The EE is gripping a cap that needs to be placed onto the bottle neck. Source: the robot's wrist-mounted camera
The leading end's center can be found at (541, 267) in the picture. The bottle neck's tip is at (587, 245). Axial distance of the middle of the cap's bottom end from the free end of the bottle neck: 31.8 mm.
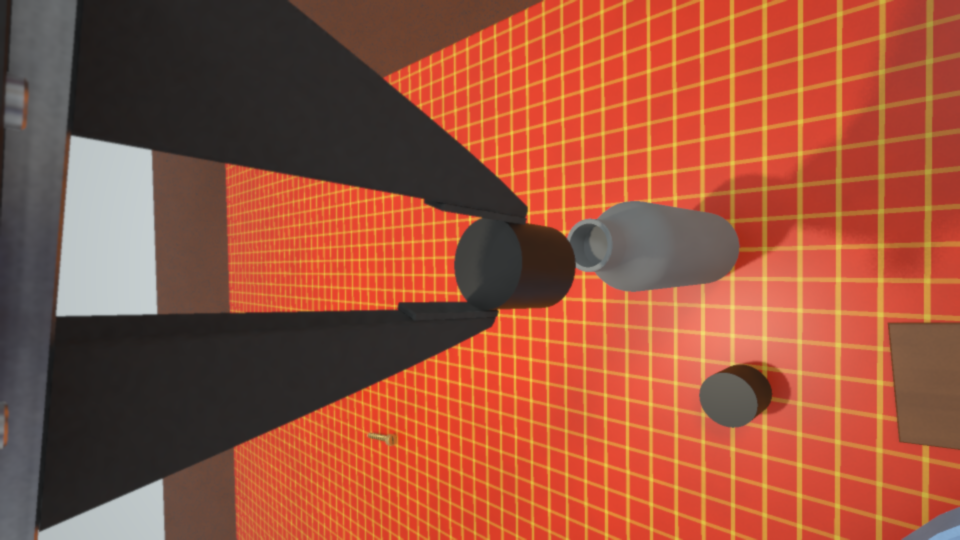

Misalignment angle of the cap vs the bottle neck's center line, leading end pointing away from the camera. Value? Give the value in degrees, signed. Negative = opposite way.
0

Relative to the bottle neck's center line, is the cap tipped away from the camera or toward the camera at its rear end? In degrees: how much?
0 degrees

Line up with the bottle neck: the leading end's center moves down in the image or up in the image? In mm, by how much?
Up, 6.6 mm

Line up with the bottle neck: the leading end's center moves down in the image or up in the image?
Up

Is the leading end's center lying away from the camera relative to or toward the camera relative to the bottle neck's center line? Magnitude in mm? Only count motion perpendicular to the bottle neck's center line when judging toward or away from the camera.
Toward, 4.9 mm

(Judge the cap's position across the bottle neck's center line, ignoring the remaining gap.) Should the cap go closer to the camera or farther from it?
Farther
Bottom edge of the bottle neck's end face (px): (587, 272)
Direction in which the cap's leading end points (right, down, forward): [0.70, 0.03, 0.72]
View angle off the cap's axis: 37 degrees
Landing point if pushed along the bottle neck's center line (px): (600, 265)
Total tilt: 3 degrees
